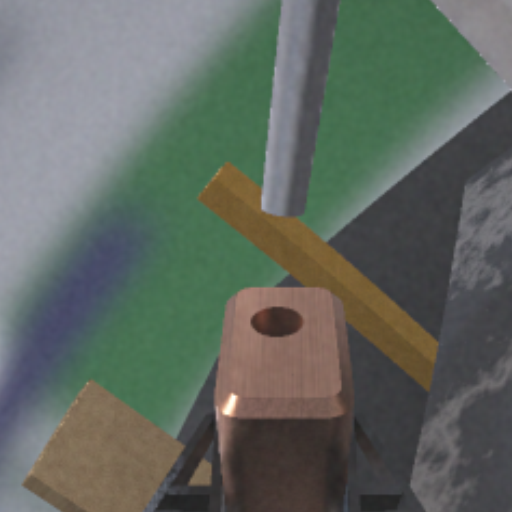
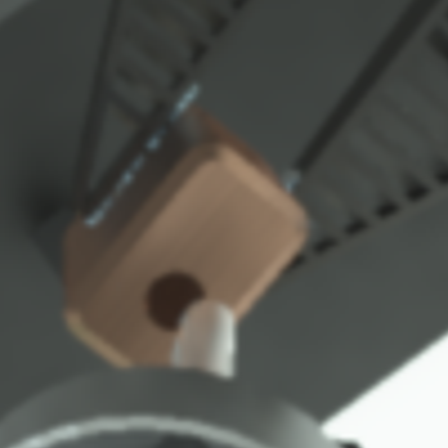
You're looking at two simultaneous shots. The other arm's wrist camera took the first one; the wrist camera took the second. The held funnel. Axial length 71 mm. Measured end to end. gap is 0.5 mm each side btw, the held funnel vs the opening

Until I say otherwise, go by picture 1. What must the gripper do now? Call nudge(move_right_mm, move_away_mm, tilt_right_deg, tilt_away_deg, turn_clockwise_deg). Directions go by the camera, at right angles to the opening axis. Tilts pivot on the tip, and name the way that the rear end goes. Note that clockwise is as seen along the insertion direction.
nudge(-0.9, 4.2, -7, -7, 0)

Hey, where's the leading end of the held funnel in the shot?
(282, 209)

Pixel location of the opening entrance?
(277, 321)

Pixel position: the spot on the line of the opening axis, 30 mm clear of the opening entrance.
(275, 146)

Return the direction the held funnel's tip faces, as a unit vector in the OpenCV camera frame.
[-0.12, 0.81, 0.58]

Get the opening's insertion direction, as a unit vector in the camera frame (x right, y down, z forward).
[0.00, 0.73, 0.68]

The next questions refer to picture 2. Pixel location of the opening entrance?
(175, 302)

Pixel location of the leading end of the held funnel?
(208, 324)

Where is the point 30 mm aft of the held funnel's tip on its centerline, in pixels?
(190, 422)

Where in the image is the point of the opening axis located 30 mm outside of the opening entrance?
(199, 377)

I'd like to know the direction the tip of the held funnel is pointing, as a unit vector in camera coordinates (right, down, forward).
[0.10, -0.39, 0.91]

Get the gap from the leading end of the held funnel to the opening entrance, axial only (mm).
22.0 mm

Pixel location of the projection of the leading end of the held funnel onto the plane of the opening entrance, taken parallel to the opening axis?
(189, 274)

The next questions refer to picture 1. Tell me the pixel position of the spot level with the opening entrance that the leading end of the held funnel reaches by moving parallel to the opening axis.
(283, 336)
